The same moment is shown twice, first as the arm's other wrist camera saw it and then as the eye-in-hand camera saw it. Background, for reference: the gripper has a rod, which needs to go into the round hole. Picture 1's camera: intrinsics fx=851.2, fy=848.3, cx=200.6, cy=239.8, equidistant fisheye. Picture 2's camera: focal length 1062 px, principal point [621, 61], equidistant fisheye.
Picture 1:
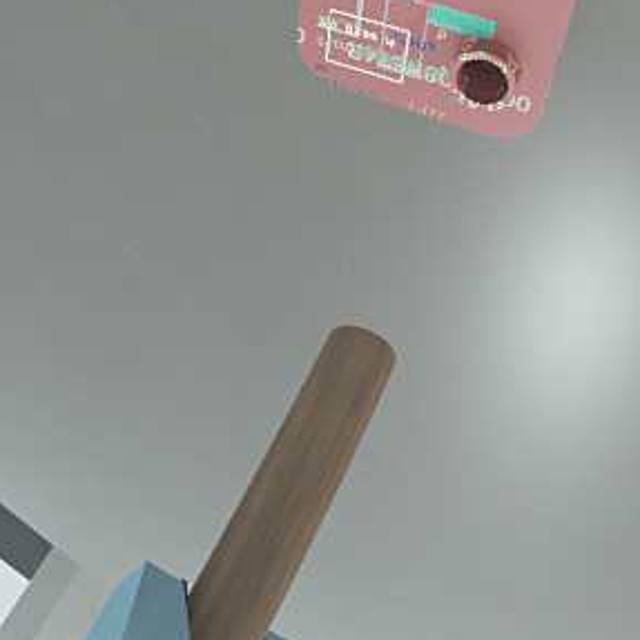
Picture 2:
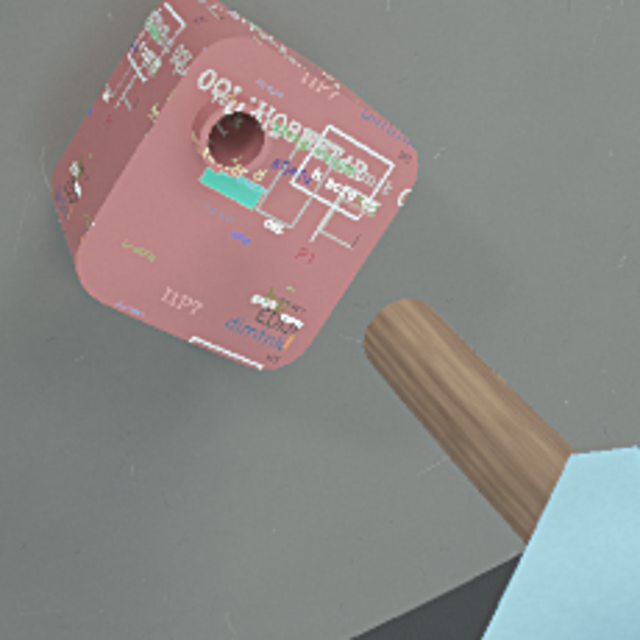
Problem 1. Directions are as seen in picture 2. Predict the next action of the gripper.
It's lined up and straight, so slide it straight in.
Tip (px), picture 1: [361, 350]
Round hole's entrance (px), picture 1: [481, 82]
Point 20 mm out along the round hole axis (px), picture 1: [461, 131]
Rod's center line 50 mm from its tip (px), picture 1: [230, 609]
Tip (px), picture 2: [401, 335]
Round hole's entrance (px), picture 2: [236, 140]
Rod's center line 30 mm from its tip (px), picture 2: [504, 447]
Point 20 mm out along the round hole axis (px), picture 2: [265, 176]
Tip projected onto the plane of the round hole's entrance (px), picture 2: [237, 140]
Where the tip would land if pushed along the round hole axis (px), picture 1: [481, 82]
